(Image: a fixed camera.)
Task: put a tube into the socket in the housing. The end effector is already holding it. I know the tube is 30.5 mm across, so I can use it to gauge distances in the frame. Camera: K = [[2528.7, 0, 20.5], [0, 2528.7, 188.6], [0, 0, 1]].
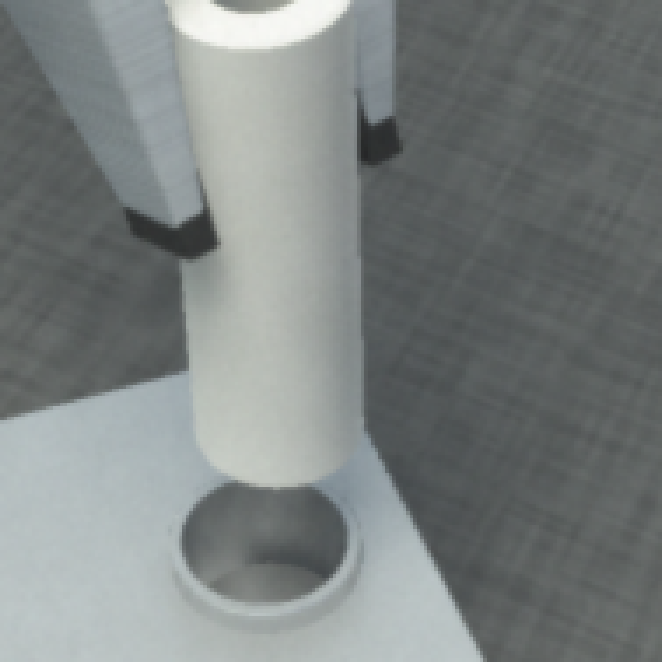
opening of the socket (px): (264, 538)
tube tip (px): (278, 424)
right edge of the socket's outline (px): (348, 535)
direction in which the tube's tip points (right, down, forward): [0.10, 0.74, 0.66]
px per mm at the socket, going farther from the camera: 4.1
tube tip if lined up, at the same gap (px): (258, 447)
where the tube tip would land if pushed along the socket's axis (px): (283, 516)
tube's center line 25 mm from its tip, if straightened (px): (273, 326)
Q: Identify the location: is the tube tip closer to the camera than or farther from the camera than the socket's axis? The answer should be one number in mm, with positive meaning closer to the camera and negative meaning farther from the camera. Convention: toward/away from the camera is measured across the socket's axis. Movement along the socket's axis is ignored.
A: -5.3
